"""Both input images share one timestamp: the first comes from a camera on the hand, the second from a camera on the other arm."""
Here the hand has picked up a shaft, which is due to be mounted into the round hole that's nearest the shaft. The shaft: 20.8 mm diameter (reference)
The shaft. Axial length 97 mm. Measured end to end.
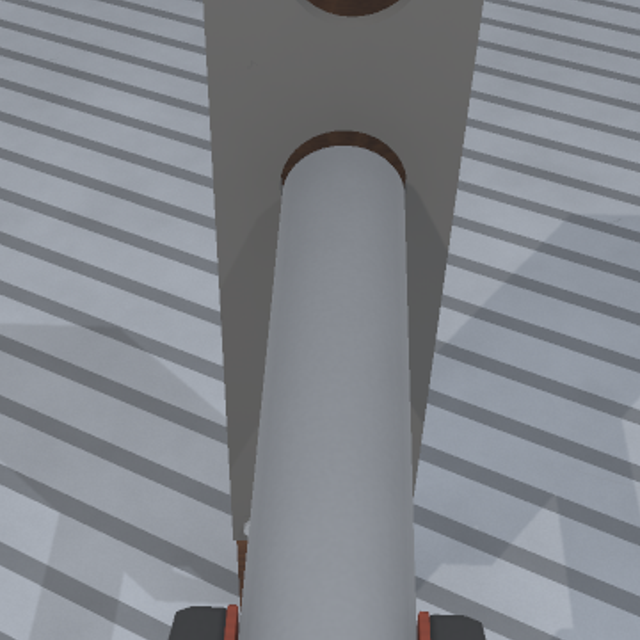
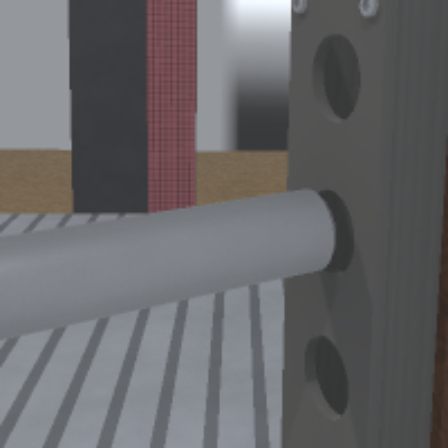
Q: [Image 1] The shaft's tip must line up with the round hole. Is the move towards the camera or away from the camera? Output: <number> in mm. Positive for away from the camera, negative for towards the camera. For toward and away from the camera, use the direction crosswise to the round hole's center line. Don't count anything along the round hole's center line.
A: +1.5
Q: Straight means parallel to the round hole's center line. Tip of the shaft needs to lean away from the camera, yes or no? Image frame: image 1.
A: Yes
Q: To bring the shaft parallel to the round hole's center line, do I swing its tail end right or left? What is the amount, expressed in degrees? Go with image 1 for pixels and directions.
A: 1 degree right
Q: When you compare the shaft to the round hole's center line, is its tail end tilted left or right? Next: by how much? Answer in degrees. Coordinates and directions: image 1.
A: 1 degree left
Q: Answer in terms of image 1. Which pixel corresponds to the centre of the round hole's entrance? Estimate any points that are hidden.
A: (343, 187)
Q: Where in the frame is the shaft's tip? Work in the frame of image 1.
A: (343, 191)
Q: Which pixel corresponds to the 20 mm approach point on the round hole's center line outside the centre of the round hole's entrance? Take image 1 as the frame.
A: (341, 257)
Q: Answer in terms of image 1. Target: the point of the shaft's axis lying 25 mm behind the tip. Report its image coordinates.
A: (339, 287)
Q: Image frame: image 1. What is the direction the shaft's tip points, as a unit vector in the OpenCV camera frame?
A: [0.07, -0.75, 0.66]
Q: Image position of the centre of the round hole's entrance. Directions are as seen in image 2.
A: (330, 232)
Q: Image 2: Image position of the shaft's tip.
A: (318, 228)
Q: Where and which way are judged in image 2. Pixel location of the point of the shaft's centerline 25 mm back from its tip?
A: (229, 245)
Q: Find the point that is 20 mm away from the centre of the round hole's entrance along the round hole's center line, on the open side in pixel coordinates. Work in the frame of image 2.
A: (261, 242)
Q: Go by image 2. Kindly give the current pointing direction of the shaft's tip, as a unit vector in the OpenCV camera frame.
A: [0.84, -0.10, 0.53]
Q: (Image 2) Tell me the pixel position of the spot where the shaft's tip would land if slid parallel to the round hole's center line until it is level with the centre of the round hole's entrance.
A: (330, 226)
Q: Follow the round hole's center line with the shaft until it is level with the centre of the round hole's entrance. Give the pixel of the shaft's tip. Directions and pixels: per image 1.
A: (343, 179)
